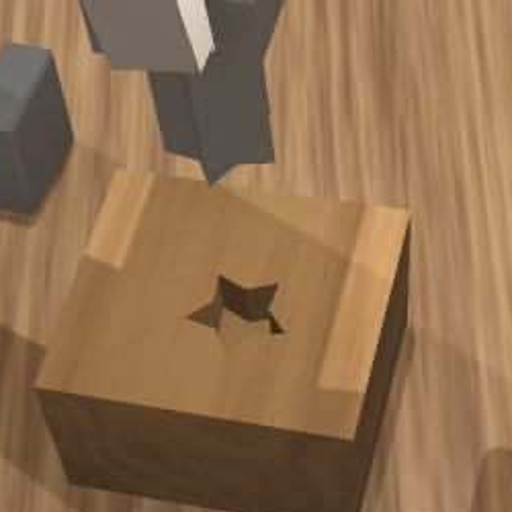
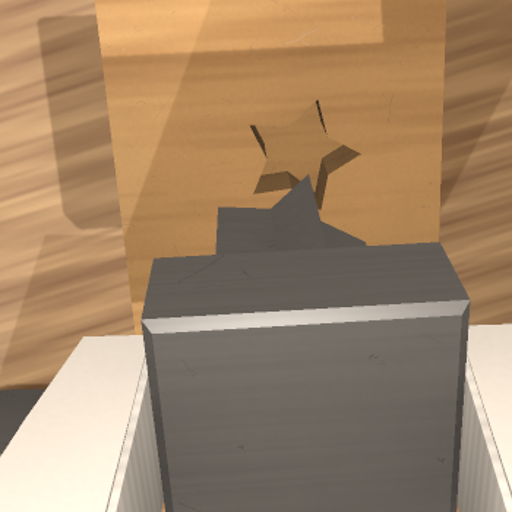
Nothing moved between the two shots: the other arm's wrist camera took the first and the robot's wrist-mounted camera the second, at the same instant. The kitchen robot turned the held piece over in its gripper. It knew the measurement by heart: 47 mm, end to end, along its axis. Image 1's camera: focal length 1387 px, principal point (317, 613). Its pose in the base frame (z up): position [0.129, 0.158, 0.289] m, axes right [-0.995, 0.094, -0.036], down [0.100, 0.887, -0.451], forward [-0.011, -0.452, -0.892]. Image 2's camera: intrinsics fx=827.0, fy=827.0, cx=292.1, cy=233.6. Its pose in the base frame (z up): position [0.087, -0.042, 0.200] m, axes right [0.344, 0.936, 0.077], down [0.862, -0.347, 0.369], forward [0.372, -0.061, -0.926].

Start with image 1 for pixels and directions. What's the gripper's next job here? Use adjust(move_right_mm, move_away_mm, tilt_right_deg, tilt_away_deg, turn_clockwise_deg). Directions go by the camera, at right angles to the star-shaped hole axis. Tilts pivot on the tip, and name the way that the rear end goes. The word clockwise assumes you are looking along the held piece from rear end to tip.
adjust(-1.7, -5.9, 2, -2, 0)
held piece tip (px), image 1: (224, 143)
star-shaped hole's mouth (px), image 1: (238, 312)
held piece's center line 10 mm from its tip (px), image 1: (217, 103)
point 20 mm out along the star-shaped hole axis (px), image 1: (230, 251)
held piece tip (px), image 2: (286, 246)
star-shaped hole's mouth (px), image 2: (300, 157)
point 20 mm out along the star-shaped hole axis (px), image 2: (310, 189)
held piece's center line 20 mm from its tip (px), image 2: (294, 313)
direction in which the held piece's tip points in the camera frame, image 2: [-0.06, -0.42, 0.91]
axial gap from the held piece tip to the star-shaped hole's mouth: 44.7 mm
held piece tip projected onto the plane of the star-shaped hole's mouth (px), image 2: (270, 161)
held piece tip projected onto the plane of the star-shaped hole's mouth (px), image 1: (243, 291)

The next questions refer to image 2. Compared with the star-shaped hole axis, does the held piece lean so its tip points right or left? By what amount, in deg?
1° right

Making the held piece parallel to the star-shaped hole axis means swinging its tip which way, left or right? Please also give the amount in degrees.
1° left

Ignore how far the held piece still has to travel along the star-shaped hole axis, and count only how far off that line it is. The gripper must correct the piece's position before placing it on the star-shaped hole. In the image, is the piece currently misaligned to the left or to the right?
To the left

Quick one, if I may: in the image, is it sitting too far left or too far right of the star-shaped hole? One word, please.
left
